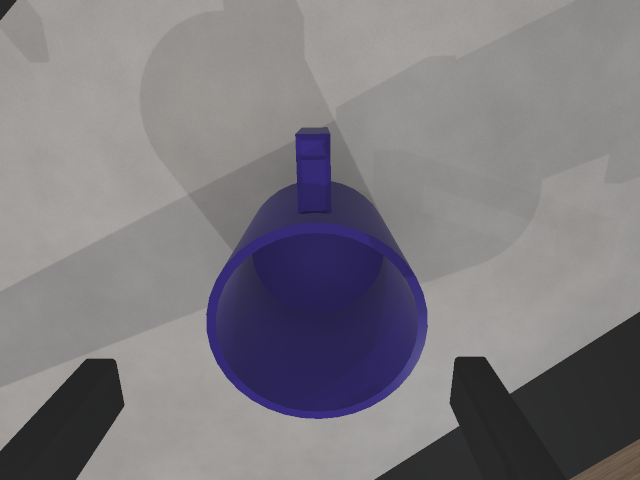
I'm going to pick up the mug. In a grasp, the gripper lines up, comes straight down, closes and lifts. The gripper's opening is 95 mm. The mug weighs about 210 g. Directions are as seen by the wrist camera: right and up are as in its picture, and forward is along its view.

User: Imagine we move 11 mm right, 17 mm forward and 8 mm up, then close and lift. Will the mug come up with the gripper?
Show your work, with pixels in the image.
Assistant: Open fingertips: [179, 337] and [466, 336]
Their height above the table: 95 mm
Way in: clear.
Between the pads: nothing. They close 11 mm short of it.
Answer: No

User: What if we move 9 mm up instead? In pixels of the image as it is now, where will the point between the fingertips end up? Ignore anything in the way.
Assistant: [286, 350]

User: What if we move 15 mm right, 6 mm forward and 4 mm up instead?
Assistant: [338, 360]

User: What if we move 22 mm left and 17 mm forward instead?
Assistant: [223, 362]
